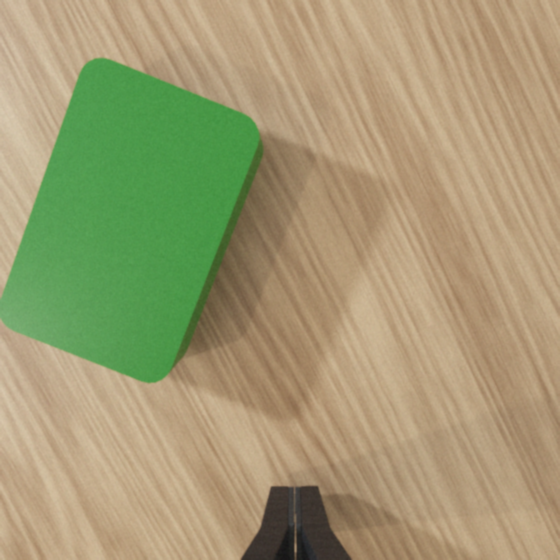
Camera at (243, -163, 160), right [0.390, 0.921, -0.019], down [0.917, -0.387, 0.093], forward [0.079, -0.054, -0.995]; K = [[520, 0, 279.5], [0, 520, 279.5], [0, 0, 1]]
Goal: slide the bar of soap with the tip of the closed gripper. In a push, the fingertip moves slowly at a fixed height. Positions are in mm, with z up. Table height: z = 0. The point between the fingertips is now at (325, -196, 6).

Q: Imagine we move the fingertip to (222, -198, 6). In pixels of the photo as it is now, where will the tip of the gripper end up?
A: (154, 209)

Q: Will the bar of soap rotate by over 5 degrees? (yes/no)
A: no

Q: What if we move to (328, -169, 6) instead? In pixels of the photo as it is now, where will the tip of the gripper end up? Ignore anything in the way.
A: (379, 492)

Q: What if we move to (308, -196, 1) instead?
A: (274, 461)
